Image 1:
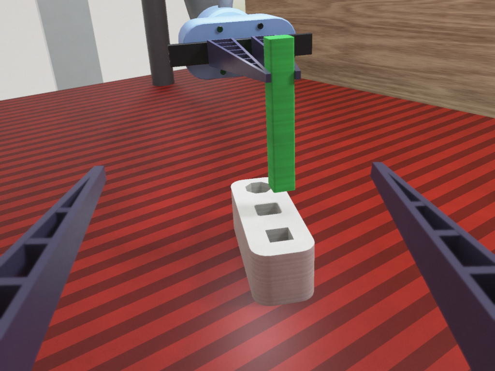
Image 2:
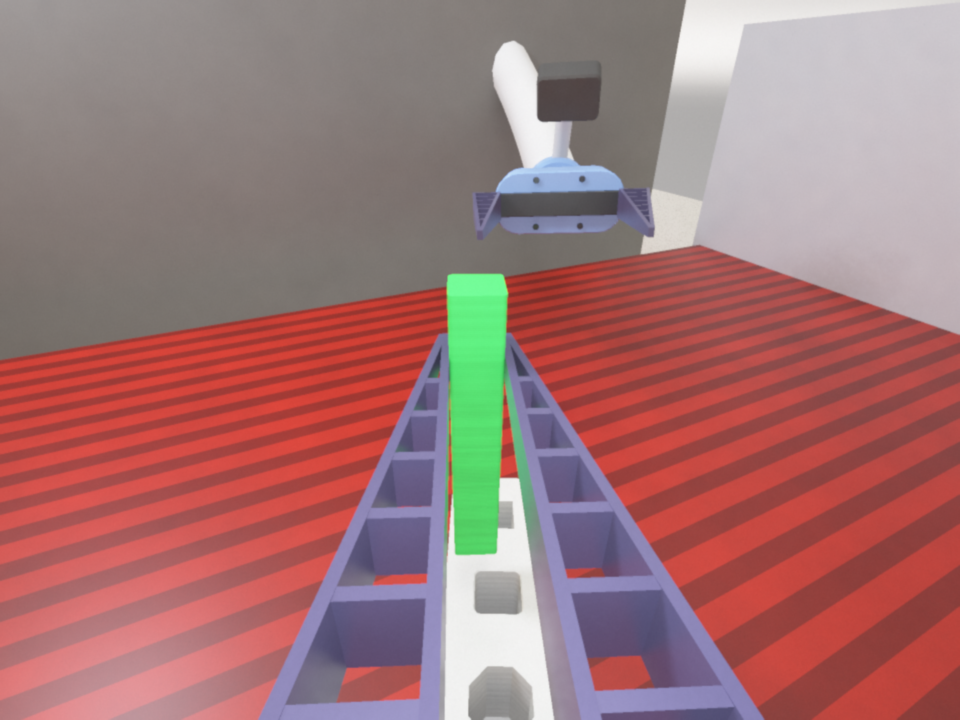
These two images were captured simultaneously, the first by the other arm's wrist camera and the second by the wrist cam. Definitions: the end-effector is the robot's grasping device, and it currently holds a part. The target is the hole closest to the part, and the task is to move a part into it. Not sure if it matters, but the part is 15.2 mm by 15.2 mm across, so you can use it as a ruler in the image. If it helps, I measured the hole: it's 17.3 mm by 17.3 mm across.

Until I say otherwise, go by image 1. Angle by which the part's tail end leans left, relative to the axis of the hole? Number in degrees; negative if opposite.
0
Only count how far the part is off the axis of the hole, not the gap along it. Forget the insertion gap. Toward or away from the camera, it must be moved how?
Away from the camera
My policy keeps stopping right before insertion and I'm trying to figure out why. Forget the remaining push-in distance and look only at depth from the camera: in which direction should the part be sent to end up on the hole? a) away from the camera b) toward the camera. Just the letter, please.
a
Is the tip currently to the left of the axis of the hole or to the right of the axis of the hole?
Right
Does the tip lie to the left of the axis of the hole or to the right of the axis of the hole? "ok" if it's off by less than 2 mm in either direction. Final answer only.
Right
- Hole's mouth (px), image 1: (267, 208)
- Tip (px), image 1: (281, 186)
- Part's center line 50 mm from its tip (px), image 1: (280, 116)
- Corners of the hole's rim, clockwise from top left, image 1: (253, 204), (276, 201), (282, 212), (258, 215)
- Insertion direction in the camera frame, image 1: [0.05, 0.90, 0.43]
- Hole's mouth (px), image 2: (497, 591)
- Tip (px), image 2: (475, 537)
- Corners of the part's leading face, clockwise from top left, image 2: (454, 521), (494, 520), (497, 554), (454, 555)
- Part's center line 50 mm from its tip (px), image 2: (475, 429)
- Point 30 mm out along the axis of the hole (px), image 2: (500, 536)
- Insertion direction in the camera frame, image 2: [-0.01, 0.87, 0.50]
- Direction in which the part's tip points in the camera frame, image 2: [-0.01, 0.87, 0.50]
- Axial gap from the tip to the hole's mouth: 19.8 mm
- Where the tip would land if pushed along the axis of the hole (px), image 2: (475, 572)
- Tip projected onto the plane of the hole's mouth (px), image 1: (282, 212)
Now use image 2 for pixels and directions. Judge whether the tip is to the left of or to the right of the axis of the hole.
Left
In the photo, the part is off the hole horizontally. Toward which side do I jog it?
The right side
